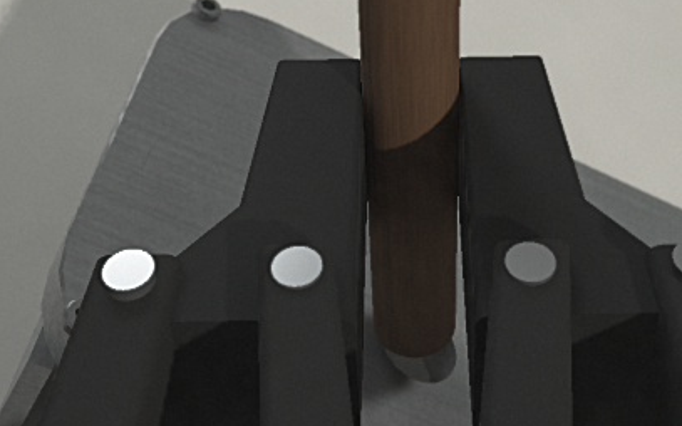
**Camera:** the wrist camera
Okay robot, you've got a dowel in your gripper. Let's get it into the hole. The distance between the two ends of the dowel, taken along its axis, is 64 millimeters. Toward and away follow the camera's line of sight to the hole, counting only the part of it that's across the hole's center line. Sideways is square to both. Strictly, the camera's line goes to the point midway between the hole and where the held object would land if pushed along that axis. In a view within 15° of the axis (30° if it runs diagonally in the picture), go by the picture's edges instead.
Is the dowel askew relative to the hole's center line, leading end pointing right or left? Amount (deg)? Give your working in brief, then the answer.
Leading end at [414, 328]
50 mm back along its center line: [409, 31]
If it were straight, that would be at [624, 73]
The difference has a component of 186.7 px left
At about 9.23 px/mm, that's 186.7 / 9.23 = 20.2 mm
Its rear end leans asin(20.2 / 50) = 24° that way, so its leading end points right
Answer: 24 degrees right
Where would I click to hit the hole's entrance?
[419, 343]
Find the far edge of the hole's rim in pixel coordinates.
[438, 320]
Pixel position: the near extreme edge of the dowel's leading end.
[399, 352]
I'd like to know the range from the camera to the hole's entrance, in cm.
16.4 cm
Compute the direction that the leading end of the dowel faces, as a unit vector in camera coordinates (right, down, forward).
[0.01, 0.83, 0.56]
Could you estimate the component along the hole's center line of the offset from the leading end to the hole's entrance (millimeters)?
2.1
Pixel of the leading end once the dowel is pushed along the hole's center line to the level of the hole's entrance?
[407, 337]
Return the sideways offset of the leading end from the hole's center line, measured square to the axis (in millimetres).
1.8
